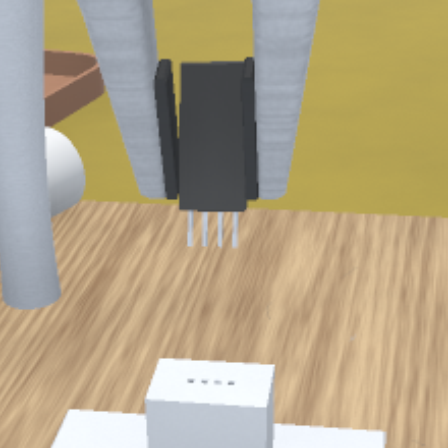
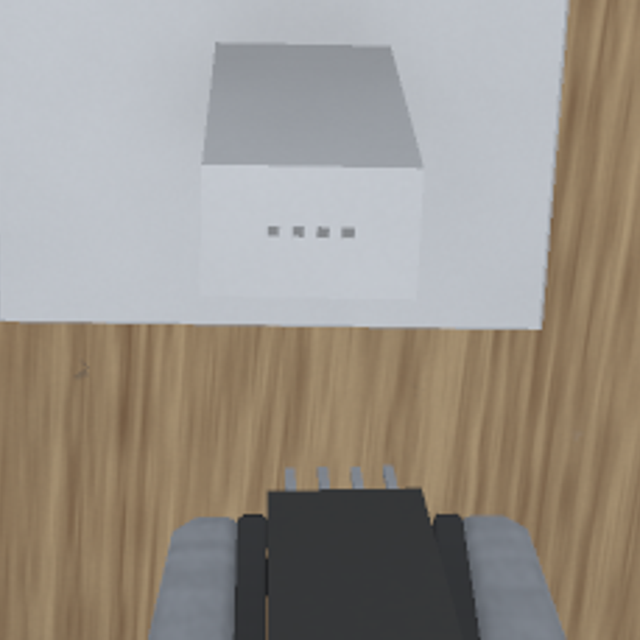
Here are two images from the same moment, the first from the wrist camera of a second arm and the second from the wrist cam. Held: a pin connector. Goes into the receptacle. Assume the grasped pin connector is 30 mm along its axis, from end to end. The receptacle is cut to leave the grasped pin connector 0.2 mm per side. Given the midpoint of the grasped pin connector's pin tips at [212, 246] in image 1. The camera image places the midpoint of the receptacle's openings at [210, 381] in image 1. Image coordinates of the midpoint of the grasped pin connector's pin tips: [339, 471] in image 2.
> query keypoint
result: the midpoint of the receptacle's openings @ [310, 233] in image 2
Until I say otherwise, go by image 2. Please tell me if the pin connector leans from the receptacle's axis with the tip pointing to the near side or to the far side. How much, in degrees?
Far side, 15°

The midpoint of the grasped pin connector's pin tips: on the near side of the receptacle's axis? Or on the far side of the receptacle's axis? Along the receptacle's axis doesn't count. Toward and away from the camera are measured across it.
Far side

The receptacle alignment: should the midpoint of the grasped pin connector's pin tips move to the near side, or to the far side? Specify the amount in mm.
Near side, 3.0 mm
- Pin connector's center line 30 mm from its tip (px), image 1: [215, 62]
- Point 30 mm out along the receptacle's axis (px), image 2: [325, 445]
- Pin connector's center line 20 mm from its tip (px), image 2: [360, 631]
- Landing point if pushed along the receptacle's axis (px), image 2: [321, 259]

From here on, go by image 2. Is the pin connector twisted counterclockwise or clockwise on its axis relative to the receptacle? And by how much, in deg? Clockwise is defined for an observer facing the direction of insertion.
Counterclockwise, 2°

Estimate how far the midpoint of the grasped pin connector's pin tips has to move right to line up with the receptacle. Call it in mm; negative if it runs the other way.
-0.9
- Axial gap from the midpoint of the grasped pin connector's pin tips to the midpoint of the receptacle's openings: 29.3 mm
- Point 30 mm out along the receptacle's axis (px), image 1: [207, 235]
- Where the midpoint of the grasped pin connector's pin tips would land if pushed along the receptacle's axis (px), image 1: [215, 390]

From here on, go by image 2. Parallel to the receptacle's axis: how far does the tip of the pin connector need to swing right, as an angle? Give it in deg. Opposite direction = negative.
1

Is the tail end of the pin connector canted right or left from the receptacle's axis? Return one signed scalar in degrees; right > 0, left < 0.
1

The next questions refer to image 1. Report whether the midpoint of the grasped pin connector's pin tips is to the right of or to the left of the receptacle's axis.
Right

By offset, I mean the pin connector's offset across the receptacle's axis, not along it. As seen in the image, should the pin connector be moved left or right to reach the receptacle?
Left
